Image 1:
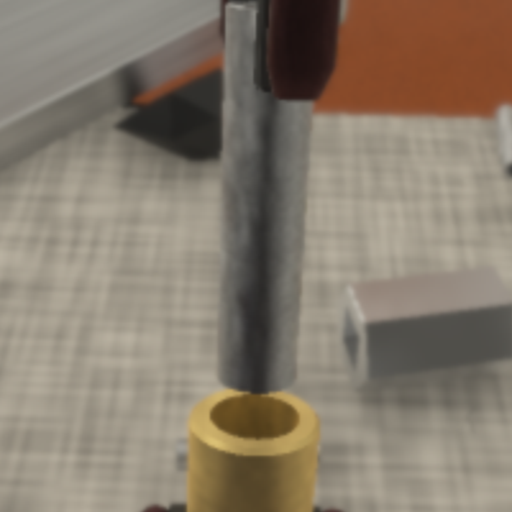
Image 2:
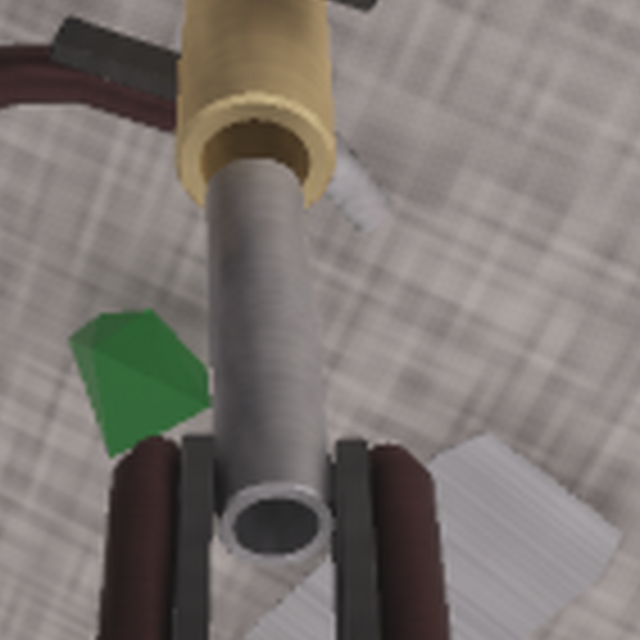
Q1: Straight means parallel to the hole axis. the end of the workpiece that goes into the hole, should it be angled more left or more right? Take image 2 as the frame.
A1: right
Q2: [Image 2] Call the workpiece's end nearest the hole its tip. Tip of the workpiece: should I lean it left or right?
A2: Right.
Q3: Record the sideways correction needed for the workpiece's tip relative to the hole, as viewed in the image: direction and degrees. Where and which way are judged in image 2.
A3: Right, 2.5°
